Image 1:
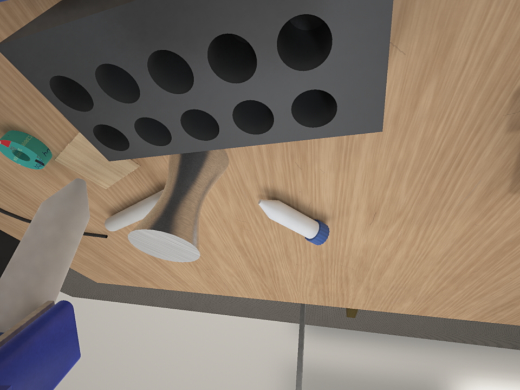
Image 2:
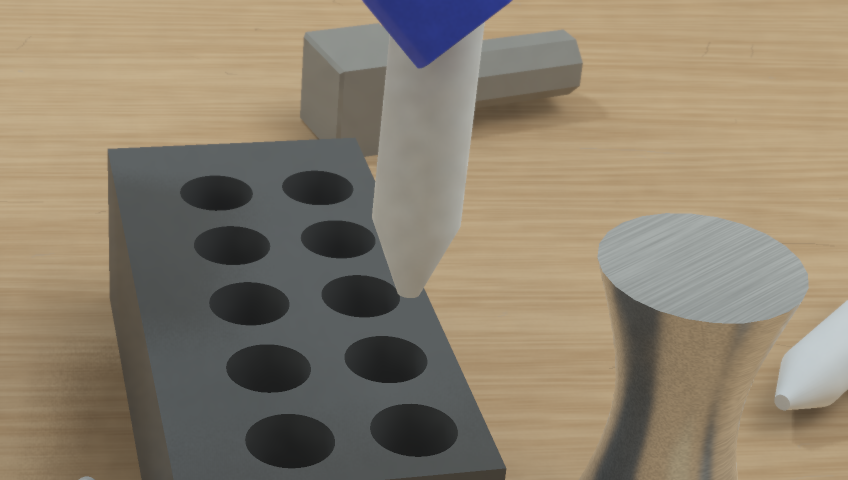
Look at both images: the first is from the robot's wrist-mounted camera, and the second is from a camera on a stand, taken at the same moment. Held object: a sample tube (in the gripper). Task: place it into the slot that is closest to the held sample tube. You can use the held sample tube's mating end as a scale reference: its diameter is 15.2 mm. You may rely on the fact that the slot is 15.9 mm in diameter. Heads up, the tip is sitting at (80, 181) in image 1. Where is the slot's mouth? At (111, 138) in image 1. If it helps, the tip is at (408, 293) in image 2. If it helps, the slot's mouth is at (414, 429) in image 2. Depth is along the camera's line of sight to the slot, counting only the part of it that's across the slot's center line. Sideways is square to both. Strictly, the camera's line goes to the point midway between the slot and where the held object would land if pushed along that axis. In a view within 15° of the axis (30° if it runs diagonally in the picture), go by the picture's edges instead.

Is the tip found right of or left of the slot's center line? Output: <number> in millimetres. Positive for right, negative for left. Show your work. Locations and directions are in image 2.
Tip at (408, 293), slot at (414, 429)
Gap along the axis ≈ 27.4 mm
Pushed straight in, it lands at (397, 421)
Its miss has a component of 17.4 px left
Scale that way ≈ 5.53 px/mm
Offset = 17.4 / 5.53 = 3.1 mm
Answer: -3.1

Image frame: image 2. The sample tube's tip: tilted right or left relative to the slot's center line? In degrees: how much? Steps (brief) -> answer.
Tip at (408, 293)
30 mm back along its center line: (426, 130)
If it were straight, that would be at (421, 139)
The difference has a component of 3.4 px right
At about 6.02 px/mm, that's 3.4 / 6.02 = 0.6 mm
Its rear end leans asin(0.6 / 30) = 1° that way, so its tip points left
Answer: 1° left

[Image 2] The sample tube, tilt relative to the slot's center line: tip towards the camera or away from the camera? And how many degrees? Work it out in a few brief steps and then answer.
Tip at (408, 293)
30 mm back along its center line: (426, 130)
If it were straight, that would be at (421, 139)
The difference has a component of 11.8 px away from the camera
At about 2.73 px/mm, that's 11.8 / 2.73 = 4.3 mm
Its rear end leans asin(4.3 / 30) = 8° that way, so its tip points towards the camera
Answer: 8° towards

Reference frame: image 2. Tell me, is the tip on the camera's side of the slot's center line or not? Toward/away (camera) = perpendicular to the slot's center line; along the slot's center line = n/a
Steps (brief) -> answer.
Image 2: tip at (408, 293), slot at (414, 429)
Image 1: tip at (80, 181), slot at (111, 138)
Let g be the gap along the axis, d the offset away from image 2's camera, and s the offset to the right in image 2
s ≈ -3.1 mm
In image 2 it looks 23.3 mm out along the axis: 0.8 g + 0.59 d = 23.3
In image 1 it looks 20.2 mm out along the axis: 0.82 g - 0.39 d + 0.42 s = 20.2
Solving: g = 27.4 mm, d = 2.4 mm
Answer: no
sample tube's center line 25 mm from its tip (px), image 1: (52, 240)
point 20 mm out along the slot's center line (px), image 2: (422, 337)
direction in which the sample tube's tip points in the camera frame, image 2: [-0.10, 0.92, 0.37]
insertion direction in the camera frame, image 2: [-0.08, 0.86, 0.50]
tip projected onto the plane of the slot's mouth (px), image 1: (113, 133)
